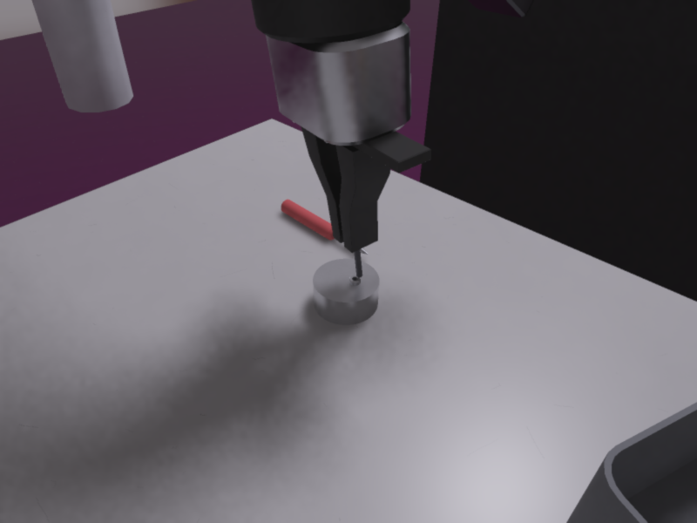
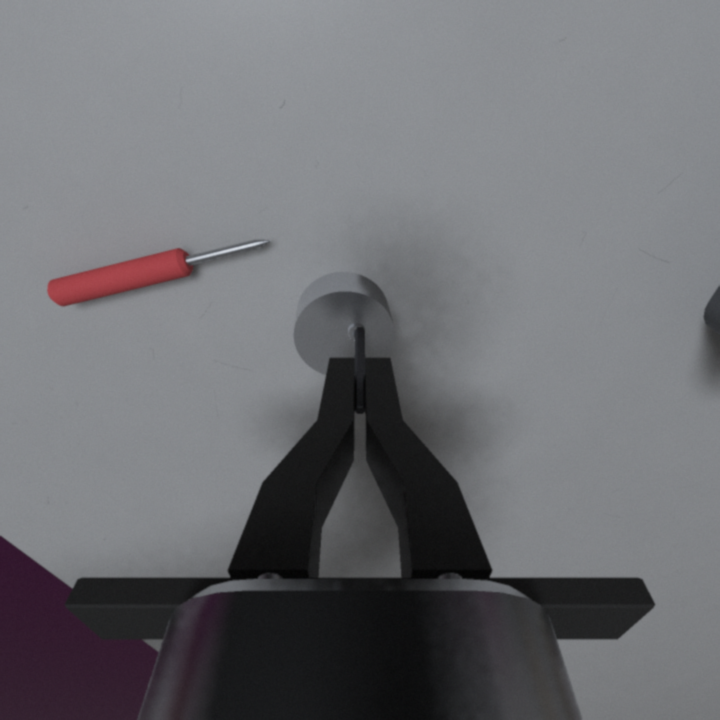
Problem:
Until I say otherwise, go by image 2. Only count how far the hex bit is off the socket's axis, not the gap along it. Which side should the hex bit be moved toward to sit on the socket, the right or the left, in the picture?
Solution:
left

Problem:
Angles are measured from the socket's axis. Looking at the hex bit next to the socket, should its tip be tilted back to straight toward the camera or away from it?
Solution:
Its tip should be tilted back away from the camera.

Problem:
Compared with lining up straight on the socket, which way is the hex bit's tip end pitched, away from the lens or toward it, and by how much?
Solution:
Toward the lens, 4°

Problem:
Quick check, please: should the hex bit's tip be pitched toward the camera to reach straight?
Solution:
No

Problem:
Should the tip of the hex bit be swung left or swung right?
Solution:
It should be swung left.

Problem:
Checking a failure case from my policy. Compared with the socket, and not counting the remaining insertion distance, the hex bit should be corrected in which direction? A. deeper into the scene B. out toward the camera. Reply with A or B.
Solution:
A

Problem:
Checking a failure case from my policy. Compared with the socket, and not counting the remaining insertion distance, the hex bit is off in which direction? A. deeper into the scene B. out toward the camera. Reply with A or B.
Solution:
B
